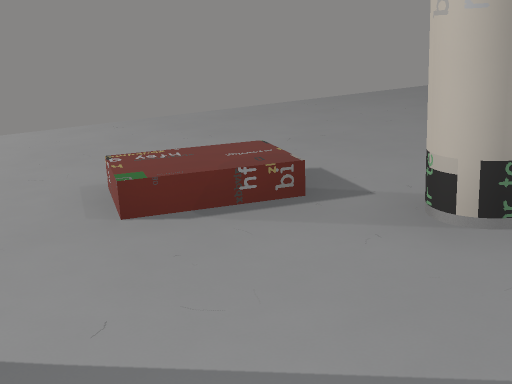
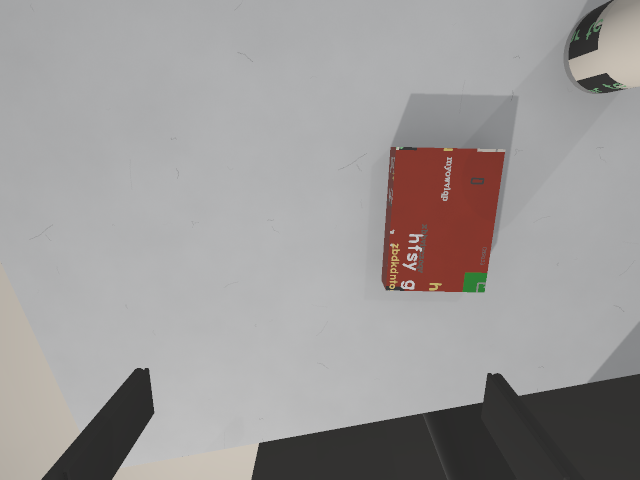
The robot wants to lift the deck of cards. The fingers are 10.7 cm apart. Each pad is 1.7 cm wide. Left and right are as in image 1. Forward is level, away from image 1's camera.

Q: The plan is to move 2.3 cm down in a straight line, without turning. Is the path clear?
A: Yes.
